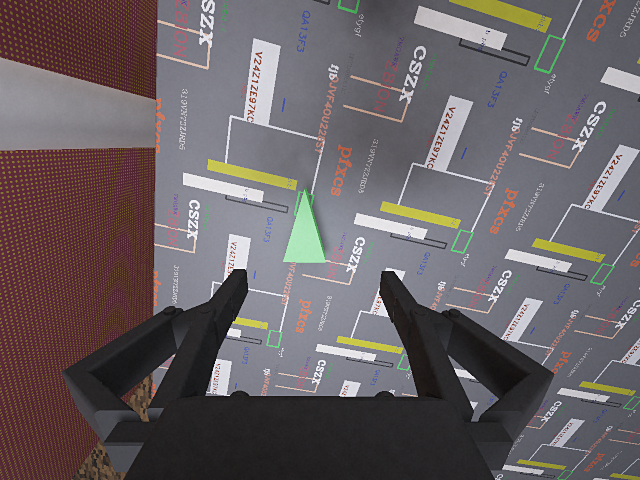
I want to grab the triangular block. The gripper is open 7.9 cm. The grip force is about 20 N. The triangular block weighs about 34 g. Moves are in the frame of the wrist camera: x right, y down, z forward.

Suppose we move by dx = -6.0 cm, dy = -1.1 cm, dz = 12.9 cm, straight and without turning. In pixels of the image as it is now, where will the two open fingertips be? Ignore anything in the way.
(226, 252) and (298, 253)

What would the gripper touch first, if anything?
The triangular block
